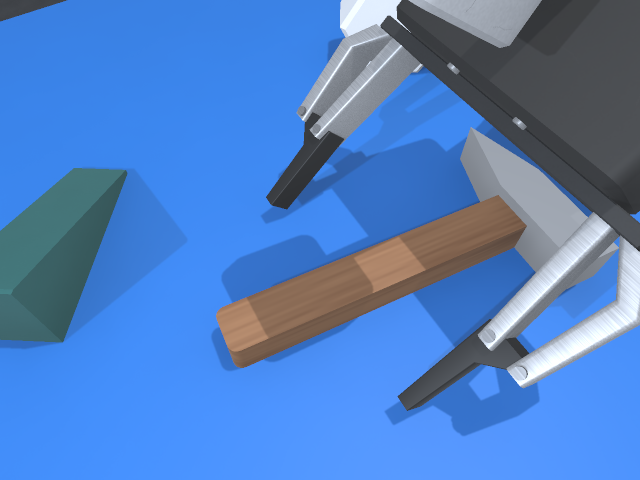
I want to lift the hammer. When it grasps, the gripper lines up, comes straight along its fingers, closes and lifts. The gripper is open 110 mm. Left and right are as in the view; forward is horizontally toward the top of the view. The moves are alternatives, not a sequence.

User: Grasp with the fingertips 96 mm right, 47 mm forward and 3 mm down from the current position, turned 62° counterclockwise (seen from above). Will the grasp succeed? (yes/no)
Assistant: yes

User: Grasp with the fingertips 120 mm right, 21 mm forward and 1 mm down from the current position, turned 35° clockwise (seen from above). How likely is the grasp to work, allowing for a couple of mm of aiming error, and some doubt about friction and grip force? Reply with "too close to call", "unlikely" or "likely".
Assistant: unlikely

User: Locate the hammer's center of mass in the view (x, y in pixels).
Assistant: (518, 219)

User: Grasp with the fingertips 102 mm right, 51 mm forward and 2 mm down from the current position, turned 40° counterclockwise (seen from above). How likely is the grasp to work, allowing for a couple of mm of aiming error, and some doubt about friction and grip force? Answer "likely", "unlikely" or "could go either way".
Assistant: likely

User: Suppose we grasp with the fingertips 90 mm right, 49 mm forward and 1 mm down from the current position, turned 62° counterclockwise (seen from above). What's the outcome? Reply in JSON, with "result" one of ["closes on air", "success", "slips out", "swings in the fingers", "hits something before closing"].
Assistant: {"result": "success"}

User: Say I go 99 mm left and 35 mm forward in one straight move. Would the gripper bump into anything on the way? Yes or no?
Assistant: Yes
